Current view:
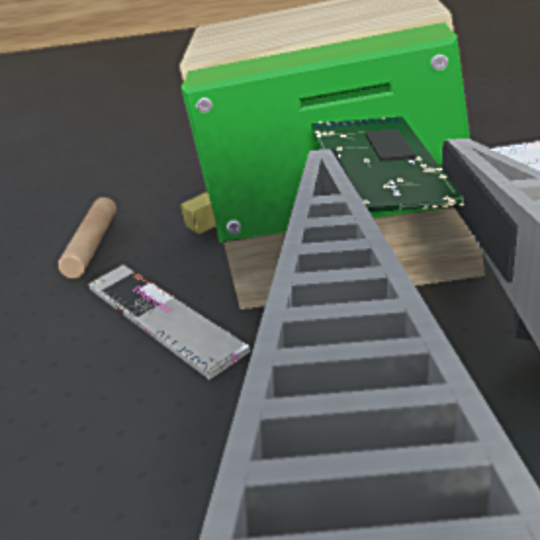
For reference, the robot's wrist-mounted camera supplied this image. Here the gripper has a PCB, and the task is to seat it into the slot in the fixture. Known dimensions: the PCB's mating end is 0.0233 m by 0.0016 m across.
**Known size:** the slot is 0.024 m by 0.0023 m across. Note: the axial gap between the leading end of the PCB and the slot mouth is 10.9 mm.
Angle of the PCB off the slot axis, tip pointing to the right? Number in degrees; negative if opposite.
-7
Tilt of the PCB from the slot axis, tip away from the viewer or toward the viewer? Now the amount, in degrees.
4° toward
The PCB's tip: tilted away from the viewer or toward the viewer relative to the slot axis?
Toward
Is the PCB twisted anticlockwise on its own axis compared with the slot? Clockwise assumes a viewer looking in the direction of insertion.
No
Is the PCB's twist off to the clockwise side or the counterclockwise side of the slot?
clockwise
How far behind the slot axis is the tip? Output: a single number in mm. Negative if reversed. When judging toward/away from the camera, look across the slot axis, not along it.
3.6
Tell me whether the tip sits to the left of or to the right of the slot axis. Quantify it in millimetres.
1.2 mm right
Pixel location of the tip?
(356, 122)
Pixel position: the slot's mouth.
(345, 96)
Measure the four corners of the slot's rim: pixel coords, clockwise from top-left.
(300, 100), (390, 84), (391, 92), (301, 108)
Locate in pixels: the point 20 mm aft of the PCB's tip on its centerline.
(376, 156)
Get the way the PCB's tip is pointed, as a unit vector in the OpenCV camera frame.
[-0.05, -0.36, 0.93]
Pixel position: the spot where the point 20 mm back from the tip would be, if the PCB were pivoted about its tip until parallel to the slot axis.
(364, 153)
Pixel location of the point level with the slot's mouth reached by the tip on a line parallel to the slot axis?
(352, 107)
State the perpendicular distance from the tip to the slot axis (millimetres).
3.8
